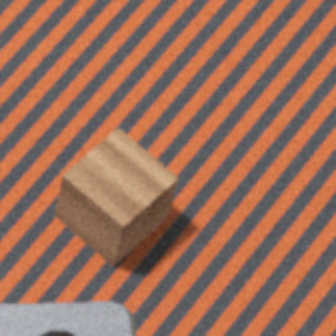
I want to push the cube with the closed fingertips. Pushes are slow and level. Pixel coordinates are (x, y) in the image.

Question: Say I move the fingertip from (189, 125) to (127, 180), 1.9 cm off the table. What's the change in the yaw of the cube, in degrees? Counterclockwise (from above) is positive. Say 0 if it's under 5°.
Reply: 0
